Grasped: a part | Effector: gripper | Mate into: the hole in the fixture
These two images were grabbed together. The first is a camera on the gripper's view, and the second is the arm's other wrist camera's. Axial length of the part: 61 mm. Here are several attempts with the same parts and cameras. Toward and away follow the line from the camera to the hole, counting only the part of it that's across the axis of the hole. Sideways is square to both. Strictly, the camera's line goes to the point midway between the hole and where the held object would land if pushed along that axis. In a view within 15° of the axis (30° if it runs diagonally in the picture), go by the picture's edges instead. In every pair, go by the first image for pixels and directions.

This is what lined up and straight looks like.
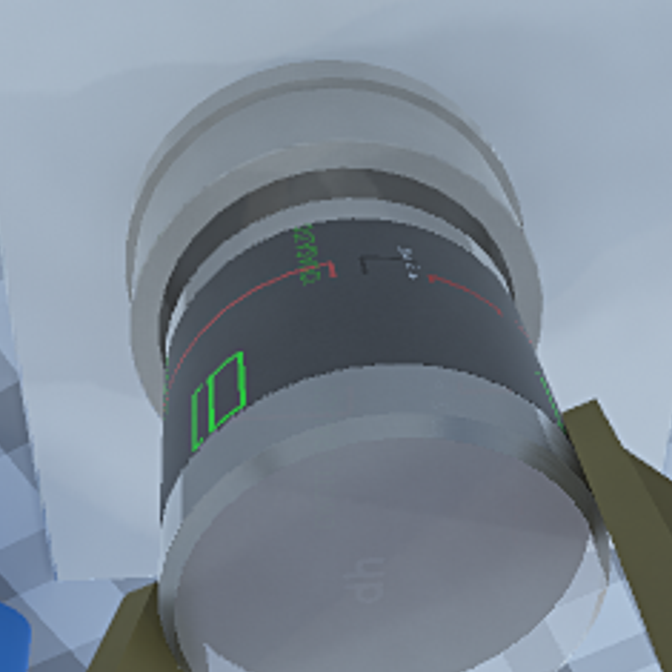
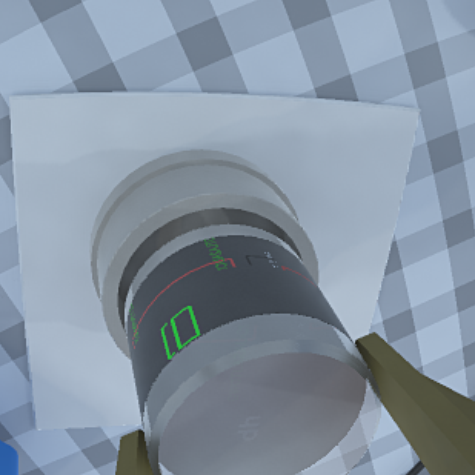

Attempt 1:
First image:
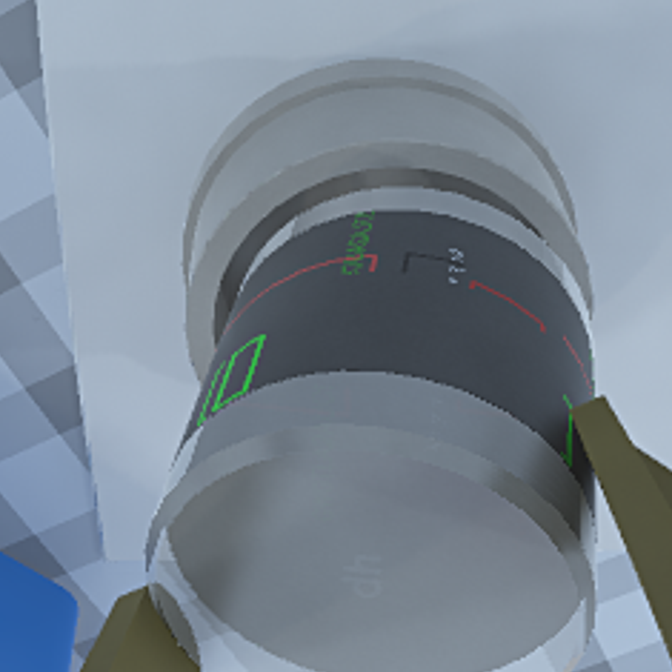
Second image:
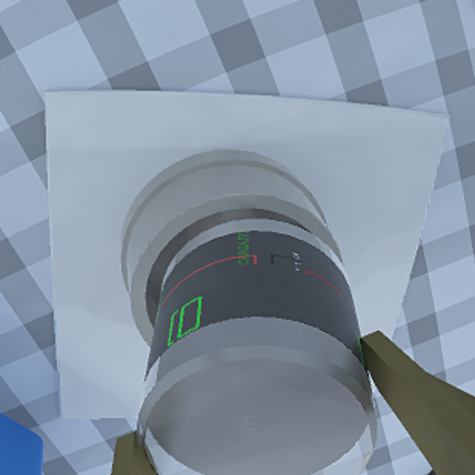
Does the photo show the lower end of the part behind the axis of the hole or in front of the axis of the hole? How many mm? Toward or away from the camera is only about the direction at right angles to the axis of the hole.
in front, 3.5 mm
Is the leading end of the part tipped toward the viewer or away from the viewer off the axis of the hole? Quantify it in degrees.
toward, 1 degree
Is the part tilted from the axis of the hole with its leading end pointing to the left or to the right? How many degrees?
right, 11 degrees
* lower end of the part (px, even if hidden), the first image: (413, 338)
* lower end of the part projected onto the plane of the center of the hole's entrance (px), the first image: (408, 308)
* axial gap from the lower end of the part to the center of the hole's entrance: 9.6 mm

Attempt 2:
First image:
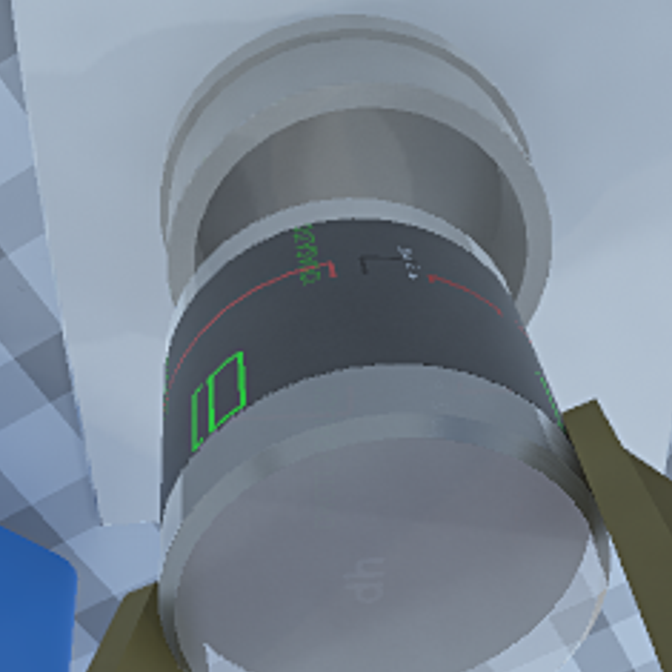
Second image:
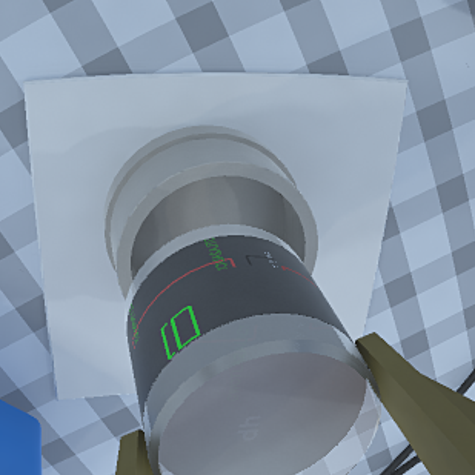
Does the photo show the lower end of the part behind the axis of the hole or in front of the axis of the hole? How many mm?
behind, 1.8 mm
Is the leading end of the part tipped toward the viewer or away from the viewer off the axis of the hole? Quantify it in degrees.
0 degrees
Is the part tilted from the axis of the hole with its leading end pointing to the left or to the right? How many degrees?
0 degrees
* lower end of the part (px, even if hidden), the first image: (343, 353)
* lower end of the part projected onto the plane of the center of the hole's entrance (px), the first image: (329, 280)
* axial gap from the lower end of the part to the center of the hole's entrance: 25.0 mm

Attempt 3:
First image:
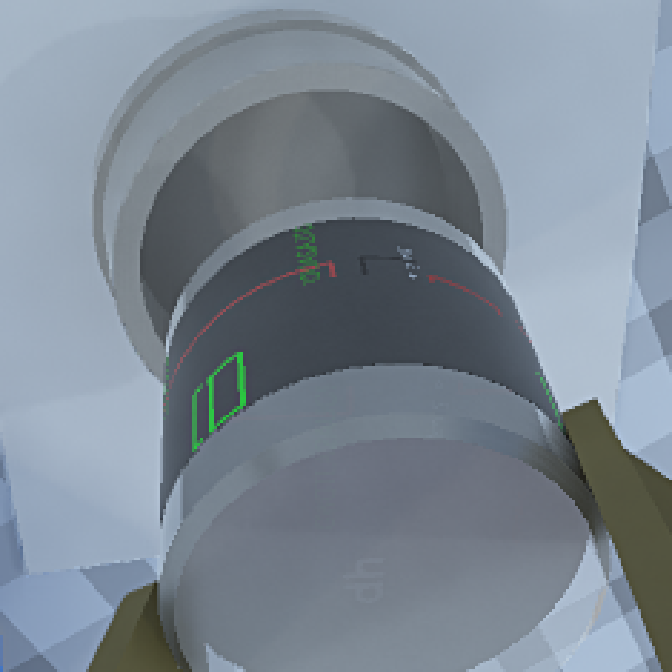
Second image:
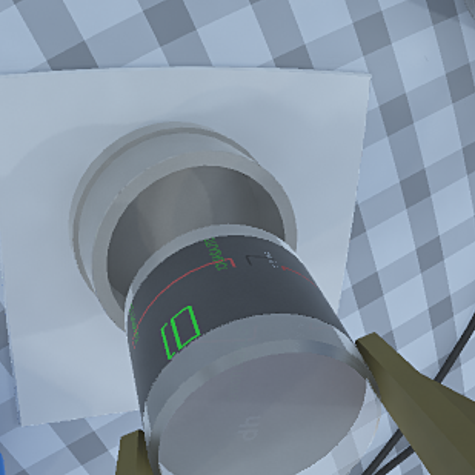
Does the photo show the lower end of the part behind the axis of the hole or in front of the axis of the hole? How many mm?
behind, 9.2 mm
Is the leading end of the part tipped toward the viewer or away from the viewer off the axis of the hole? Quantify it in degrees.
toward, 1 degree
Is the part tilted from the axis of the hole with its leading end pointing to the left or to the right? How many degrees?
right, 9 degrees
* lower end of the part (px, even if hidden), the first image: (343, 353)
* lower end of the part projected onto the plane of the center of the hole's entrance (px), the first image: (320, 309)
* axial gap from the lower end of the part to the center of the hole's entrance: 17.0 mm

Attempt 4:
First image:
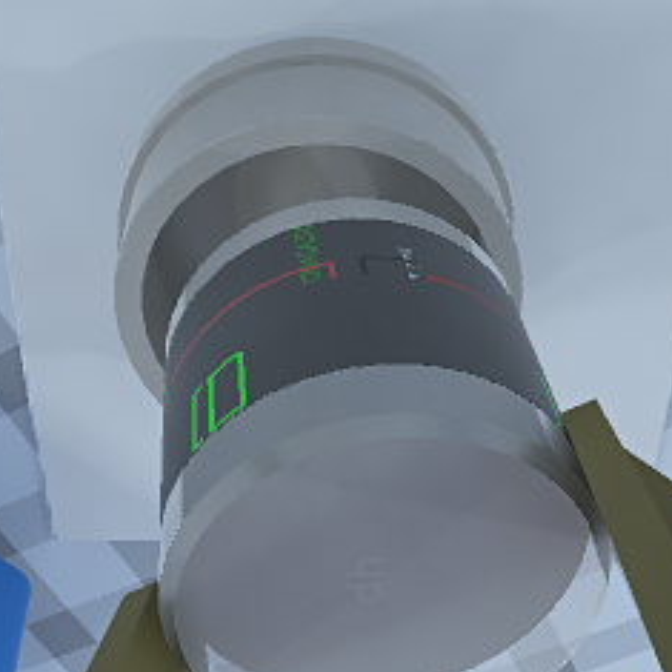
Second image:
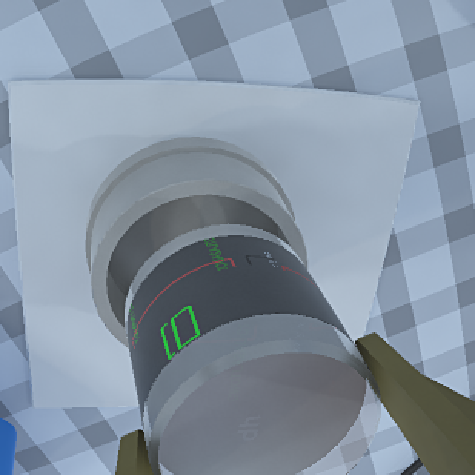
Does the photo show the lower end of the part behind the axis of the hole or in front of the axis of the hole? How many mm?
behind, 2.2 mm
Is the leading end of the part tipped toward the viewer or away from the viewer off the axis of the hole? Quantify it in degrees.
away, 1 degree
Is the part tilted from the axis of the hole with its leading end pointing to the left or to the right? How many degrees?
left, 4 degrees
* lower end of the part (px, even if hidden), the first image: (343, 353)
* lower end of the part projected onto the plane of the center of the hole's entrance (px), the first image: (340, 316)
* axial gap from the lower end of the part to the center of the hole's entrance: 11.5 mm

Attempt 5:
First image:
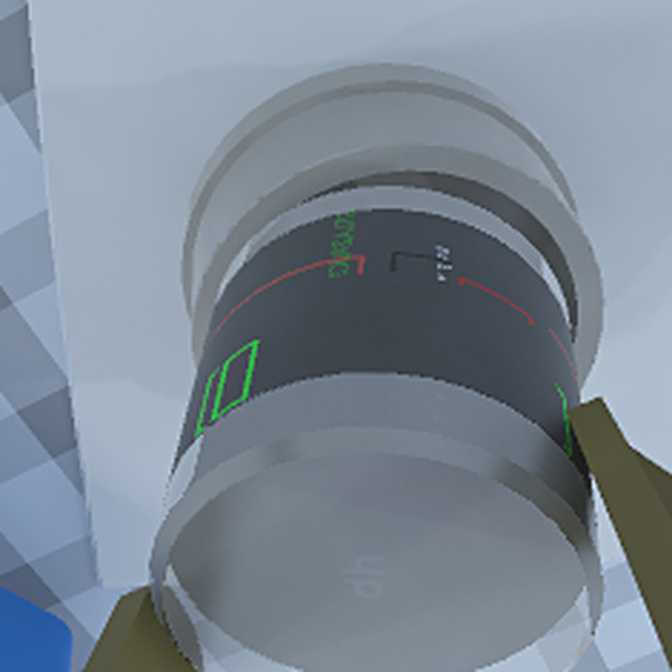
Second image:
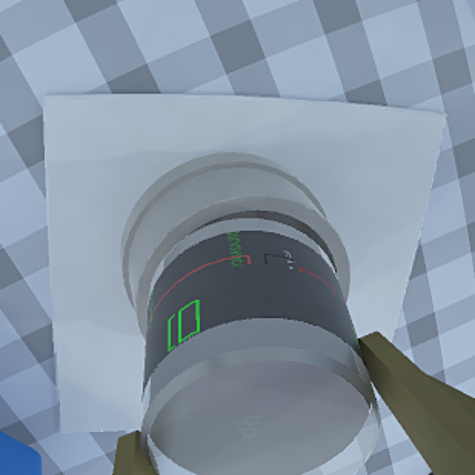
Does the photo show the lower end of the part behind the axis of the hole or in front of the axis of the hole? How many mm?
in front, 3.5 mm
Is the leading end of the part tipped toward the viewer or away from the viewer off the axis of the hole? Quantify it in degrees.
toward, 2 degrees
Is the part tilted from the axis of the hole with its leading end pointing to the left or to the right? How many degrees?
right, 10 degrees
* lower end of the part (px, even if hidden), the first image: (391, 337)
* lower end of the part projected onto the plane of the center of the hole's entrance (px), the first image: (387, 322)
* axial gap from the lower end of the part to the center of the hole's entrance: 4.9 mm
